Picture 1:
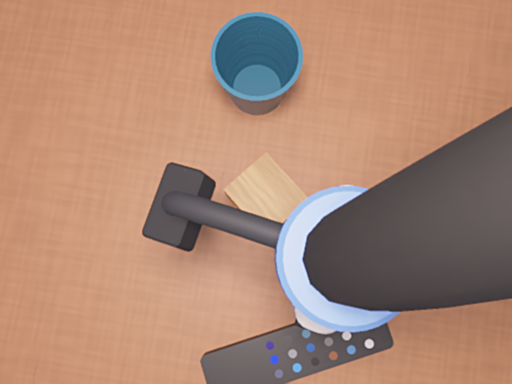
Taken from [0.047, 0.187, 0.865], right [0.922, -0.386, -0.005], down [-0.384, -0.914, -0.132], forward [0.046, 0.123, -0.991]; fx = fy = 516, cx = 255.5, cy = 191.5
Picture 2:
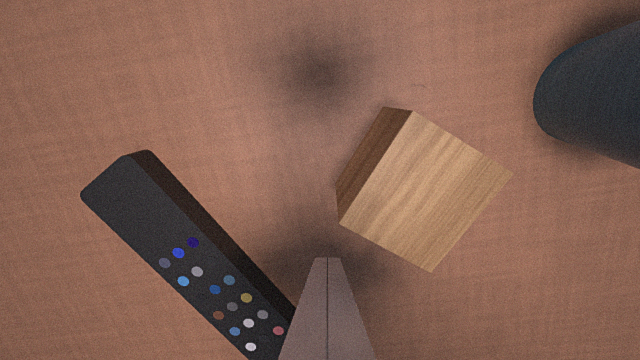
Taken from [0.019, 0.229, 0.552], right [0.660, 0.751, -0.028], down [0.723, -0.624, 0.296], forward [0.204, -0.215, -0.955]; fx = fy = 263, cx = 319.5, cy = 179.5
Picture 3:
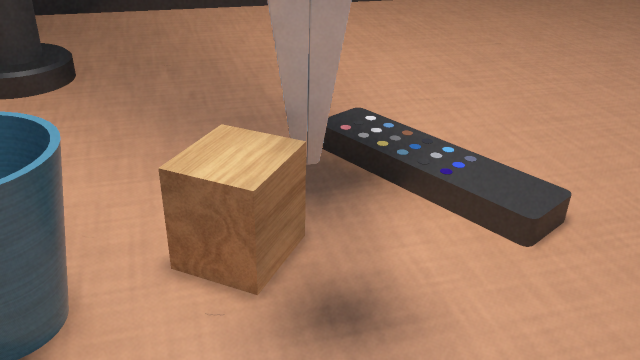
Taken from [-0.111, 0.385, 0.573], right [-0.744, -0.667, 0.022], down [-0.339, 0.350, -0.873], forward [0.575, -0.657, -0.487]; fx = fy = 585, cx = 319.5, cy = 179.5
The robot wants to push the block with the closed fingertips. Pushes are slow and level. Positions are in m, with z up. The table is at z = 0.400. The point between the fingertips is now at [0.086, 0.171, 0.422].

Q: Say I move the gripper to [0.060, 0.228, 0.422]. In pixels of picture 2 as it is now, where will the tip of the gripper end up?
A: [377, 164]

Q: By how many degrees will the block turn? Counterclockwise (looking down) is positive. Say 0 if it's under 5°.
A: -23

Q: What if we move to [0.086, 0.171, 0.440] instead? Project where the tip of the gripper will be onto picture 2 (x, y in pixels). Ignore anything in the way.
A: [327, 282]
